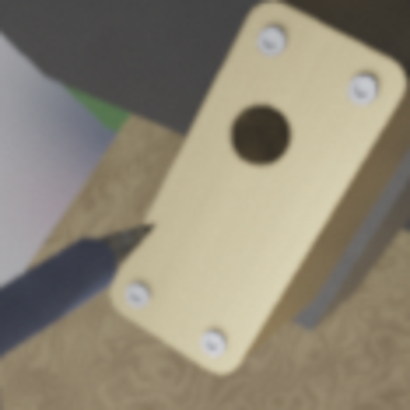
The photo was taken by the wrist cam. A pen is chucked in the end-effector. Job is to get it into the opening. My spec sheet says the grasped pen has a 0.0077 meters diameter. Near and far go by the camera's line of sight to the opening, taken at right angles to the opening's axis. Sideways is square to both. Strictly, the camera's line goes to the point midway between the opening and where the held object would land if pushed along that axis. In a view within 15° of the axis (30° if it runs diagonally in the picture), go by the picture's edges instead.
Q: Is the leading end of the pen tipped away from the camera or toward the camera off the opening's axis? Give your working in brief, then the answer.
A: If it were straight, the pen would be seen about 28° from end-on
It's seen about 35° from end-on
Its rear end leans 35 - 28 = 7° away from the camera, so its leading end points toward the camera
Answer: toward
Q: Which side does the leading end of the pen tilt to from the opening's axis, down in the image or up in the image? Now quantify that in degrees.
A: 1° up
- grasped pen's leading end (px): [154, 225]
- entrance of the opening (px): [260, 135]
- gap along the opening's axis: 50.4 mm
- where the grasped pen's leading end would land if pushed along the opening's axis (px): [281, 149]
